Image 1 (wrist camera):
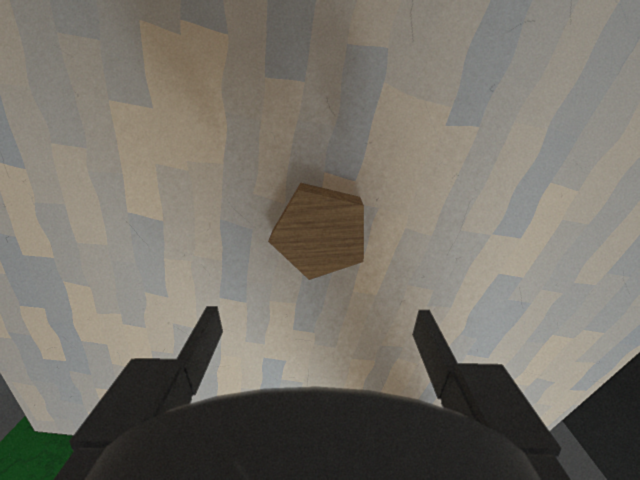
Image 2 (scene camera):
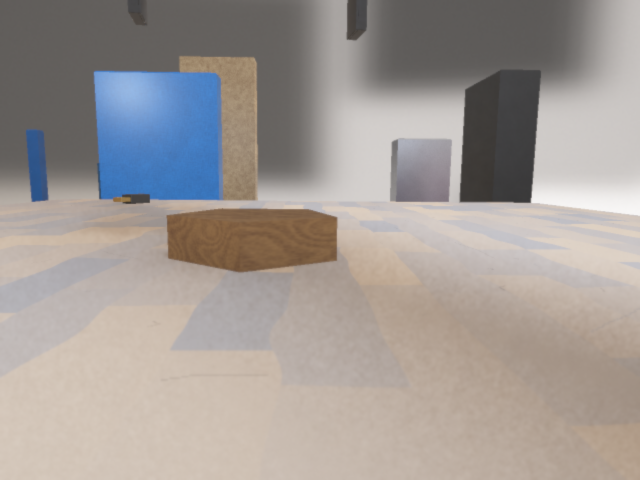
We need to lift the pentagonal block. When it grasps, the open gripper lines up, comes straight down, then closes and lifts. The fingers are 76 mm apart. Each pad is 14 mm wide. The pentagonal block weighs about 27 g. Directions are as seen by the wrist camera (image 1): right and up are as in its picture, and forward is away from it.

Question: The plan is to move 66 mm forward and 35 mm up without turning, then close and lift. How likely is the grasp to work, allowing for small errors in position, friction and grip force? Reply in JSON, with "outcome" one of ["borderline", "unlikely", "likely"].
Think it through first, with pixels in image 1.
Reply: Open fingertips: (259, 234) and (376, 236)
Their height above the table: 12 mm
Way in: clear.
The fingers overlap it by 5 mm from their tips.
Width at the pads: 60 mm
Once gripped, the pads press on it head-on.
Weight: about 27 g
Center of mass: (320, 232), 1 mm horizontally from the middle of where it's gripped
The pads can hold that.
Answer: {"outcome": "likely"}

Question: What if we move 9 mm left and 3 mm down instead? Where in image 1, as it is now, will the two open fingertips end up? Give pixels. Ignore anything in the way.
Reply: (196, 326) and (390, 329)

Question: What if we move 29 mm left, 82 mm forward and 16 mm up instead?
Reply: (225, 261) and (332, 263)
